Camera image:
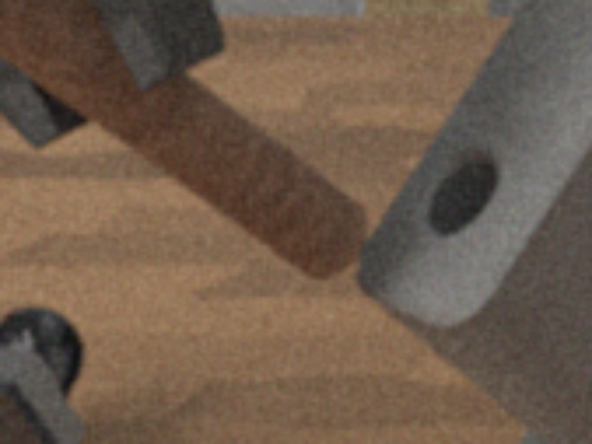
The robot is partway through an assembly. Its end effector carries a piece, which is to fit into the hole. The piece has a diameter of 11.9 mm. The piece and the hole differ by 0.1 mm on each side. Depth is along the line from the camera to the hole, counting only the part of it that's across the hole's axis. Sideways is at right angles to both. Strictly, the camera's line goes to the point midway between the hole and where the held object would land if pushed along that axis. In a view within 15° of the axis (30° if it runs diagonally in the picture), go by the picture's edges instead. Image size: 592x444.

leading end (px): (342, 246)
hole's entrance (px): (457, 192)
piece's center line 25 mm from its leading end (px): (213, 151)
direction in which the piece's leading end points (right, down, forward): [0.62, 0.39, 0.68]
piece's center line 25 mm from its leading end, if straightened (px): (216, 142)
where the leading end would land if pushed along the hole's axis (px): (373, 272)
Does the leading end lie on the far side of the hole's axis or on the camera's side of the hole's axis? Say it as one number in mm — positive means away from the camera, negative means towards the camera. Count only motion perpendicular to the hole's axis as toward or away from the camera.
3.3
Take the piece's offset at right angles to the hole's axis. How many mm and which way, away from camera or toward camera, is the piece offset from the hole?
3.3 mm away from the camera.
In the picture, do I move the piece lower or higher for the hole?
Move it higher in the picture.
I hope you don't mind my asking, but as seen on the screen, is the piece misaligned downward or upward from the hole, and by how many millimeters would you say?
Downward, 15.4 mm
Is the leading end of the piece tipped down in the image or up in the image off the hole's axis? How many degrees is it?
up, 3 deg
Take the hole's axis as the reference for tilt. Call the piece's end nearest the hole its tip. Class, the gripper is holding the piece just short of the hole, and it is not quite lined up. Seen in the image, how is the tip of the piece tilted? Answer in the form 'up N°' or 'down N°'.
up 3°
